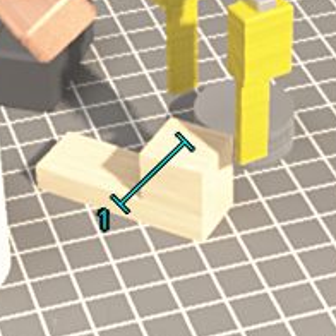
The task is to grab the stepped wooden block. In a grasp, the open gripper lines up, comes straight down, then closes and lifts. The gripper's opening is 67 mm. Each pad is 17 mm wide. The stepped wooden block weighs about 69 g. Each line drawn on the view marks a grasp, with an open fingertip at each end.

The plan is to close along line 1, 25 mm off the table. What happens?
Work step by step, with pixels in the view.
Open fingertips: [120, 204] and [185, 141]
Way in: clear.
The fingers overlap it by 25 mm from their tips.
Width at the pads: 37 mm
Once gripped, the pads press on it head-on.
Weight: about 69 g
Center of mass: [155, 178], 3 mm horizontally from the middle of where it's gripped
The pads can hold that.
Answer: It's held firmly, and lifts cleanly.
